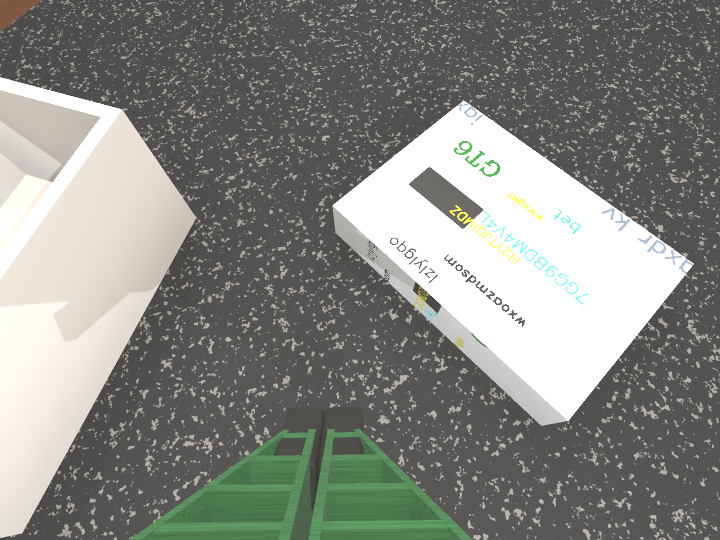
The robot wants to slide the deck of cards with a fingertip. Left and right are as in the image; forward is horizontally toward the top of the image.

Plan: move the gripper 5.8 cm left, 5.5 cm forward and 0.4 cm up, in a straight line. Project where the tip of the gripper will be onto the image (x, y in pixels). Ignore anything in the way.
[153, 248]

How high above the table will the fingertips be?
1.9 cm

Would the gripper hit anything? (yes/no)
yes
